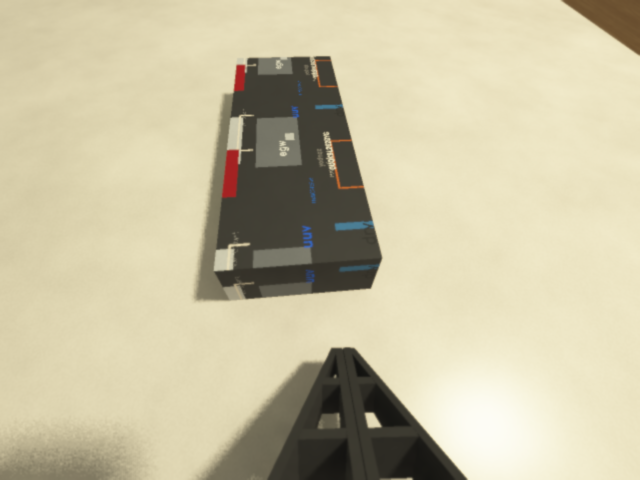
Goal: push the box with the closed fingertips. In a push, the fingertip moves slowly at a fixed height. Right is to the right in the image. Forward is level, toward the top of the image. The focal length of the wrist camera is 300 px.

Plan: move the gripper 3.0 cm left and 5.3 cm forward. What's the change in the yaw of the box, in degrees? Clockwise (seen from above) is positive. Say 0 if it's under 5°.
9
